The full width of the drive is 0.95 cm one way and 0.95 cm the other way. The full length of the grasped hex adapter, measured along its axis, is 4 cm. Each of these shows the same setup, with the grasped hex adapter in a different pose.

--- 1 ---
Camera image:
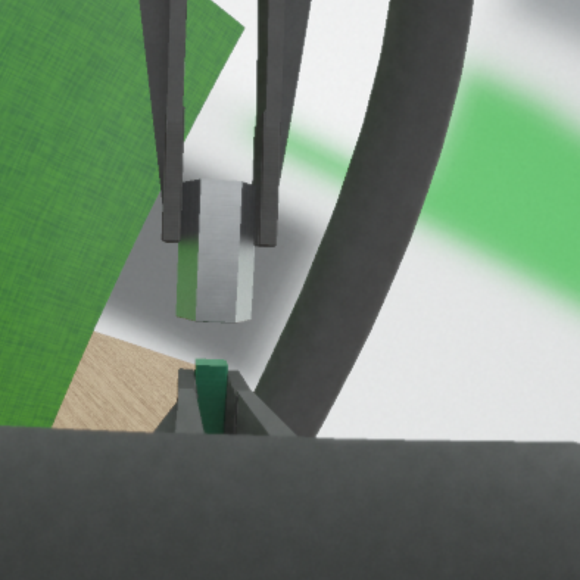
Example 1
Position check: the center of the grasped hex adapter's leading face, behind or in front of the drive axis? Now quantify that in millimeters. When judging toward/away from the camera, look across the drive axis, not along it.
0.0 mm

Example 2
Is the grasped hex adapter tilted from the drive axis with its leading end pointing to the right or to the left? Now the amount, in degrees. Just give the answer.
0.0 deg
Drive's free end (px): [211, 362]

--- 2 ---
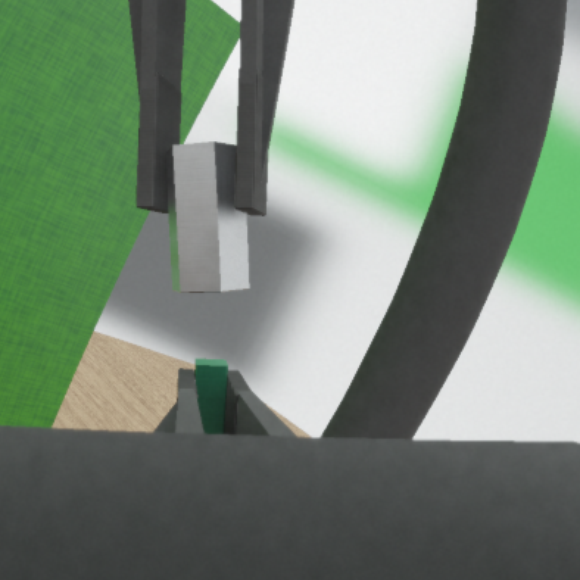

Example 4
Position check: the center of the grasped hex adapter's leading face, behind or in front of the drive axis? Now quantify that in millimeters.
7.6 mm in front

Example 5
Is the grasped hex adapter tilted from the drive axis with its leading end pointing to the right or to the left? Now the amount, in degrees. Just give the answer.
4.9 deg right
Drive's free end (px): [211, 362]
